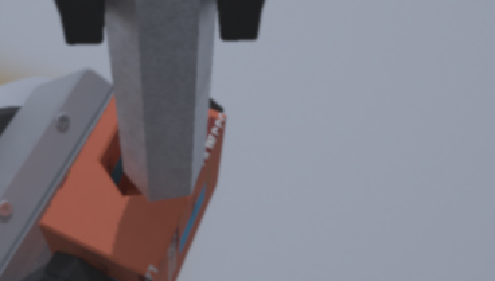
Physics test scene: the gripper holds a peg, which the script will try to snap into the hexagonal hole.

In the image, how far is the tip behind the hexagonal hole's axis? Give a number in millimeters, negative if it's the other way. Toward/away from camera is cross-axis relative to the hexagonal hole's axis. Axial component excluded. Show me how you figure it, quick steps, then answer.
Tip at x=164, y=166, hexagonal hole at x=142, y=156
Gap along the axis ≈ 10.1 mm
Pushed straight in, it lands at x=165, y=183
Its miss has a component of 28.0 px toward the viewer
Scale that way ≈ 3.81 px/mm
Offset = 28.0 / 3.81 = 7.3 mm
=> -7.3

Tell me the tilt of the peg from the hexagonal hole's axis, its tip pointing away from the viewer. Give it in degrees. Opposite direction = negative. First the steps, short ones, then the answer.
If it were straight, the peg would be seen about 24° from end-on
It's seen about 26° from end-on
Its back end leans 26 - 24 = 2° away from the viewer, so its tip points toward the viewer
=> -2
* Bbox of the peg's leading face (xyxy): [129, 135, 199, 199]
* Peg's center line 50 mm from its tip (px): x=161, y=38
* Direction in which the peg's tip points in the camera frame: [0.00, 0.66, 0.76]
